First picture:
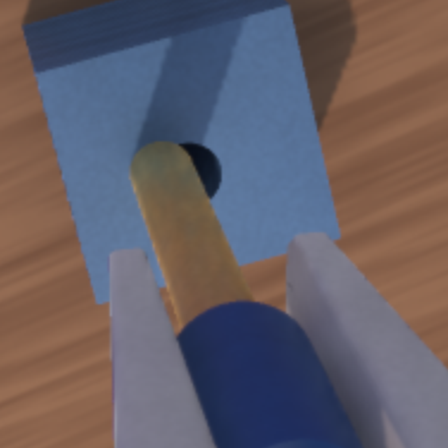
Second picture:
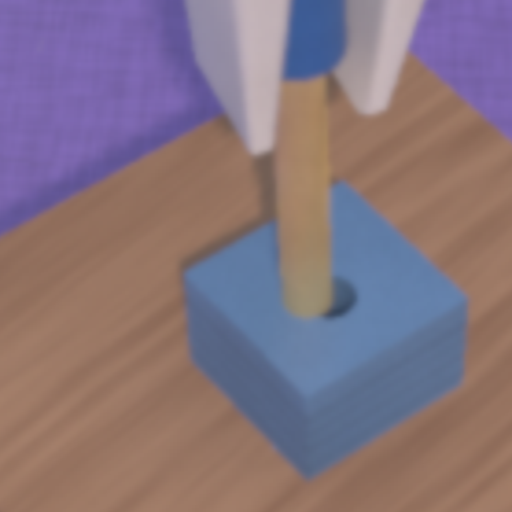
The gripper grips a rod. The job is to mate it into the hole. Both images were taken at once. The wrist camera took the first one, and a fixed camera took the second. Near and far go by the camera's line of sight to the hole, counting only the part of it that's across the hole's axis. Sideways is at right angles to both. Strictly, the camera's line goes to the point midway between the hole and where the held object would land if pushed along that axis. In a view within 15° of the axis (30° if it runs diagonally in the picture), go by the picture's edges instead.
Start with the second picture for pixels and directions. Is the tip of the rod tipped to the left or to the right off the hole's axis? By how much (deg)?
1° right
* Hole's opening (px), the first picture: (187, 176)
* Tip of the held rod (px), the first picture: (161, 171)
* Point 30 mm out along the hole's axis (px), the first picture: (243, 290)
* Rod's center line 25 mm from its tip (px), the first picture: (196, 261)
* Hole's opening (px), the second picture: (329, 296)
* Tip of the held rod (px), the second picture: (307, 298)
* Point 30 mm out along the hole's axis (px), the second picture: (329, 144)
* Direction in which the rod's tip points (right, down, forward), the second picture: [0.03, 0.60, 0.80]
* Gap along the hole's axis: 0.2 mm
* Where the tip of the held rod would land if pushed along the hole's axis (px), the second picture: (307, 299)
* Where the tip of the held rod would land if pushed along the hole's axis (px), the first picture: (160, 170)
